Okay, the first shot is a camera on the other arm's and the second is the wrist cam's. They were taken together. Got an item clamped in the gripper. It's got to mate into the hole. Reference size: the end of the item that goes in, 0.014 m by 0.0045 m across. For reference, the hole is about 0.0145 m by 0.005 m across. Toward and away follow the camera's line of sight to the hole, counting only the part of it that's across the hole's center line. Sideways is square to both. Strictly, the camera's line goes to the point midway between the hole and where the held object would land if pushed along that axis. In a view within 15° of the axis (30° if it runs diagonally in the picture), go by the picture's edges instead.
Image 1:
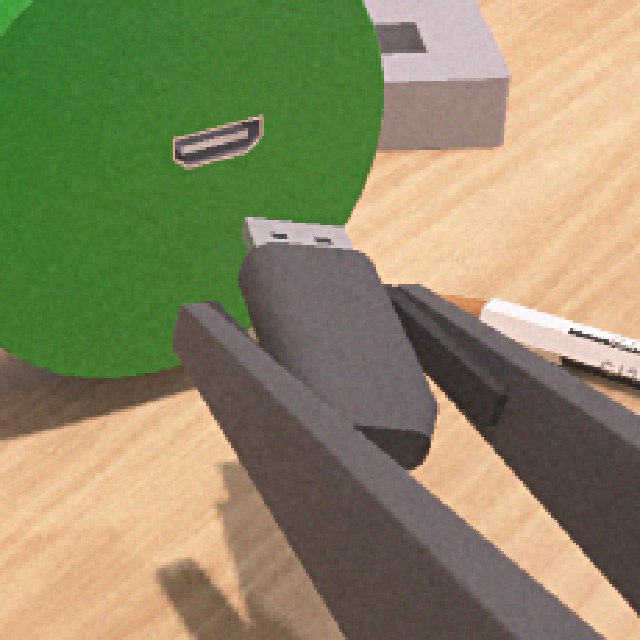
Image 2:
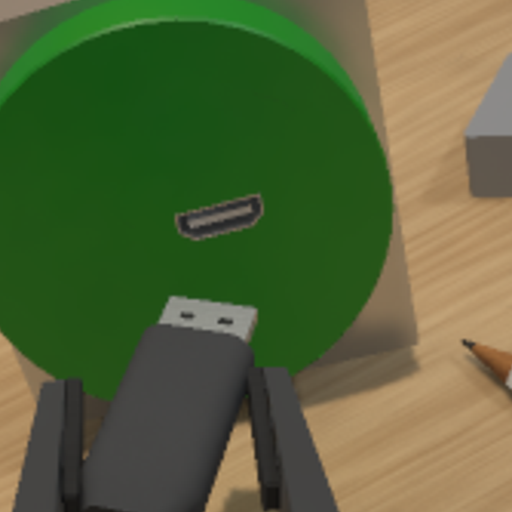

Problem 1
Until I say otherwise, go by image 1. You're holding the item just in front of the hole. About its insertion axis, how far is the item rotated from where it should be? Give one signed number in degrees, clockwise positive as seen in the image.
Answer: +12.4°
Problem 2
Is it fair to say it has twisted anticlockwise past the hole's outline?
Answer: No
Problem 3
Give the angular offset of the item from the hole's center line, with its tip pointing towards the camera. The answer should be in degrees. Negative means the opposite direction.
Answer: -10.6
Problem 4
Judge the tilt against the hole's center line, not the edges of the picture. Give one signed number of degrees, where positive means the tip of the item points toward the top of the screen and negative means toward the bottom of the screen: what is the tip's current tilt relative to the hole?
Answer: 17.5
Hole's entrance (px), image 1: [217, 143]
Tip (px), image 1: [290, 234]
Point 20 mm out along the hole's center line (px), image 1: [290, 198]
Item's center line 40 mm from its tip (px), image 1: [364, 424]
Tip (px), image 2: [214, 311]
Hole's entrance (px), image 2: [220, 219]
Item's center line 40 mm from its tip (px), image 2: [137, 503]
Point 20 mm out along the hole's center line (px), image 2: [227, 277]
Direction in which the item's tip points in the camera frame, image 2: [0.31, -0.71, 0.63]
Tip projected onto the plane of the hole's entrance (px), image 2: [206, 236]
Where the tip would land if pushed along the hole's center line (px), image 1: [199, 163]
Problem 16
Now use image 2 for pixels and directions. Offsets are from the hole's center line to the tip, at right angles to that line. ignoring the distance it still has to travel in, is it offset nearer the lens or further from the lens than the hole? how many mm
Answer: further from the lens, 3.0 mm
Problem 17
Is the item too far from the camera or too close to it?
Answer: Too far from the camera, by 3.0 mm.
